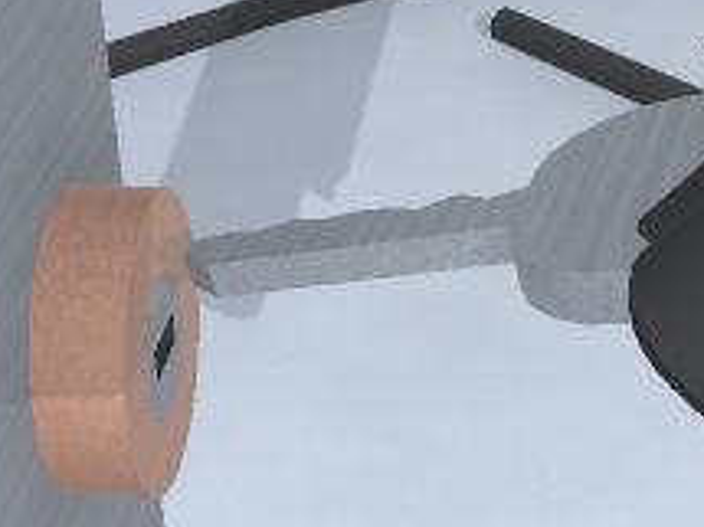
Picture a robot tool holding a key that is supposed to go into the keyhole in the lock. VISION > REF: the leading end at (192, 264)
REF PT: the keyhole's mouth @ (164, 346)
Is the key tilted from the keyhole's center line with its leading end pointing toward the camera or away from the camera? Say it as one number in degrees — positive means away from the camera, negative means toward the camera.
16.2
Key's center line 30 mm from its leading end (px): (584, 212)
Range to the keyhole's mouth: 13.5 cm
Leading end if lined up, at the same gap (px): (223, 350)
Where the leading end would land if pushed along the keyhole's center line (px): (127, 260)
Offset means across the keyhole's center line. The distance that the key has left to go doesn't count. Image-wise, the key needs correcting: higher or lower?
Lower
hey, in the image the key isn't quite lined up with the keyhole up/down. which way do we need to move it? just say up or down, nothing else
down
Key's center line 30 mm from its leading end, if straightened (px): (598, 284)
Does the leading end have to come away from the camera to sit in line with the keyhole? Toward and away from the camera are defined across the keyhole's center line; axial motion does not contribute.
Yes
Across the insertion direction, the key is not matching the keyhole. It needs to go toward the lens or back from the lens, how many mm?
Back from the lens, 12.4 mm.
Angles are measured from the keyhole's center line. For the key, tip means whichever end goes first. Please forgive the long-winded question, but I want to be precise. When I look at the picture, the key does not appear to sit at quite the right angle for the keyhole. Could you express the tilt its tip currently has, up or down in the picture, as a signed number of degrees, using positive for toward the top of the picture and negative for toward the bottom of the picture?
-8.3°
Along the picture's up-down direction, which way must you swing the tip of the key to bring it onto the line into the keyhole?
Upward
